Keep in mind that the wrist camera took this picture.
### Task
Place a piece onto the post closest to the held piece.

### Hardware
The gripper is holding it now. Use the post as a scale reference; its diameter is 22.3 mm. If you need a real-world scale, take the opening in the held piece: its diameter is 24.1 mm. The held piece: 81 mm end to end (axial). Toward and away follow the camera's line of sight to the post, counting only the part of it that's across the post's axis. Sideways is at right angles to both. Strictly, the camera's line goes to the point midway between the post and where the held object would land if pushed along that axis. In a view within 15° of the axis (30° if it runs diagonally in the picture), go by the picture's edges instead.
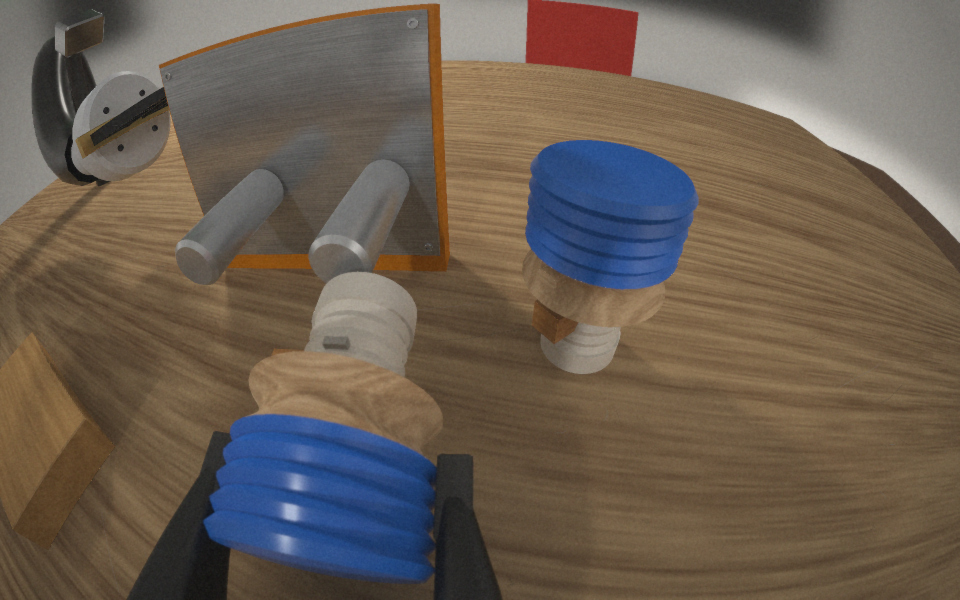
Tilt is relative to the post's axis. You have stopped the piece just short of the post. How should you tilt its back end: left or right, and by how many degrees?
Left, 4°

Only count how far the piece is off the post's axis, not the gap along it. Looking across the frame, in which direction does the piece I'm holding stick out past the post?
To the right.

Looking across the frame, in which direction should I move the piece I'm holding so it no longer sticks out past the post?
To the left.

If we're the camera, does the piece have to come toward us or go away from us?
toward us
